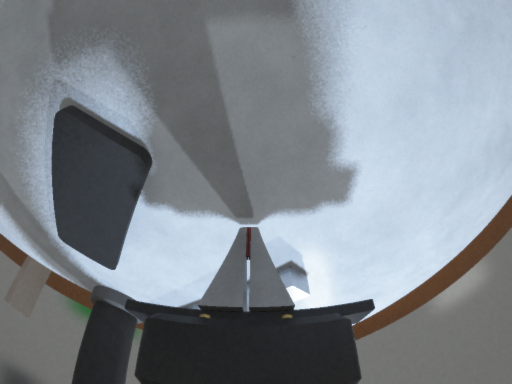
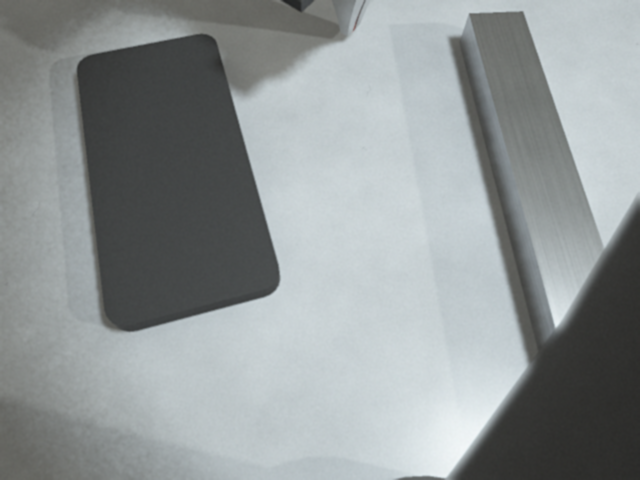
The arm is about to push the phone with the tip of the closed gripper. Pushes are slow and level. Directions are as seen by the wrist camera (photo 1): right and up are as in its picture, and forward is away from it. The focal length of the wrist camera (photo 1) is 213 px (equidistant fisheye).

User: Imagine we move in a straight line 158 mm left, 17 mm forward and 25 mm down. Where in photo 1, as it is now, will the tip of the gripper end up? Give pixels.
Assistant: (86, 243)

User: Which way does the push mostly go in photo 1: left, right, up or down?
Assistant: left

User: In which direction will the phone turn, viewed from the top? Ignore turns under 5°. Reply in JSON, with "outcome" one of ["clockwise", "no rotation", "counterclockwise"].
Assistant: {"outcome": "clockwise"}

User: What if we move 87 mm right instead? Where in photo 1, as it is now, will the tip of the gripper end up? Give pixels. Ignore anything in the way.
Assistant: (370, 225)

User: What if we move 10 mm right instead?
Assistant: (263, 228)
